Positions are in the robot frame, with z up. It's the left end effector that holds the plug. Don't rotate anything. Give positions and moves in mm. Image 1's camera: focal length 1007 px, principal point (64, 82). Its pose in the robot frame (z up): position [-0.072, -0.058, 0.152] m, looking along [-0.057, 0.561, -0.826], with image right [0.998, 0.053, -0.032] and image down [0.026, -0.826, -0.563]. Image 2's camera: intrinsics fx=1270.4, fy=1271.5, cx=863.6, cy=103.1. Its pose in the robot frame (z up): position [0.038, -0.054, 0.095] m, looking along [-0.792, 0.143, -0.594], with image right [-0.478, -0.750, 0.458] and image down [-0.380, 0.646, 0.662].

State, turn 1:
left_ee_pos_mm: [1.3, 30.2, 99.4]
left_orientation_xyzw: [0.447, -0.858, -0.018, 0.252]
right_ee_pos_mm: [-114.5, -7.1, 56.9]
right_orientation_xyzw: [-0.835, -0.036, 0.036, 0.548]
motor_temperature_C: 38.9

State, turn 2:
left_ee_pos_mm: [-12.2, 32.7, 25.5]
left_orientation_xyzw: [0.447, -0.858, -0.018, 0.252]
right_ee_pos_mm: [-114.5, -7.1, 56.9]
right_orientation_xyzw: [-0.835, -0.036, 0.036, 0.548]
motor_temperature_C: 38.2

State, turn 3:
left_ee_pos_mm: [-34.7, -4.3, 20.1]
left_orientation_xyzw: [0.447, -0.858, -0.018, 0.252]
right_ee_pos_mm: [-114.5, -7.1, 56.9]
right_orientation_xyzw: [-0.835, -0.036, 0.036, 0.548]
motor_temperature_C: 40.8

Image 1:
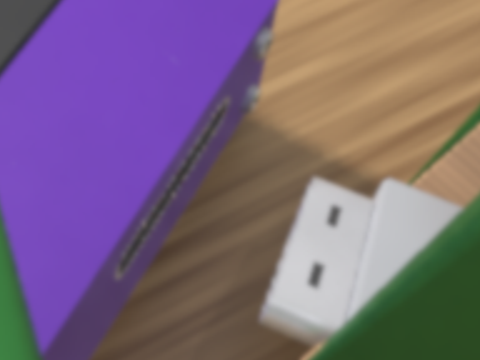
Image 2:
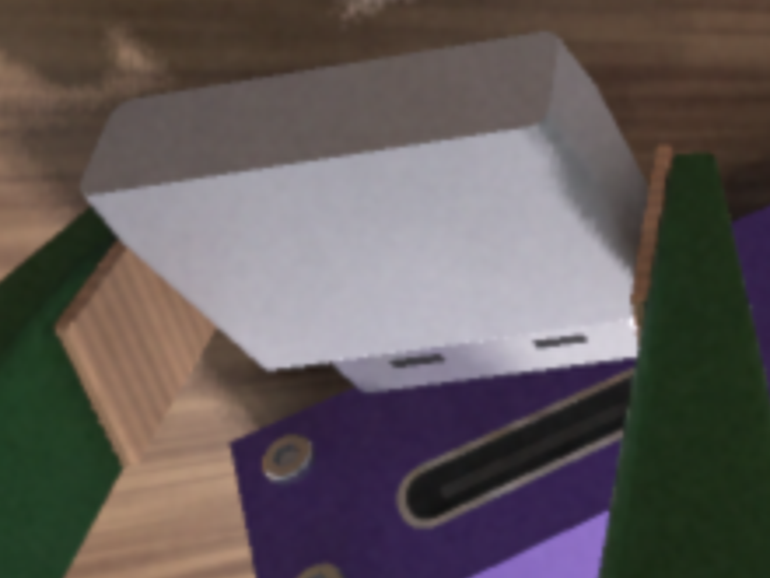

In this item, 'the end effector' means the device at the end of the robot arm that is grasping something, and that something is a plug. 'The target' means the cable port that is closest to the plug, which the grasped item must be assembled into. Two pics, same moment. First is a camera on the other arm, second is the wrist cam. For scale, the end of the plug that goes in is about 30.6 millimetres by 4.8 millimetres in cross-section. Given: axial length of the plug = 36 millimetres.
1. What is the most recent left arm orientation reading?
[0.447, -0.858, -0.018, 0.252]
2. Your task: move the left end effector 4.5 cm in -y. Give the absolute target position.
[-34.7, -49.3, 20.1]
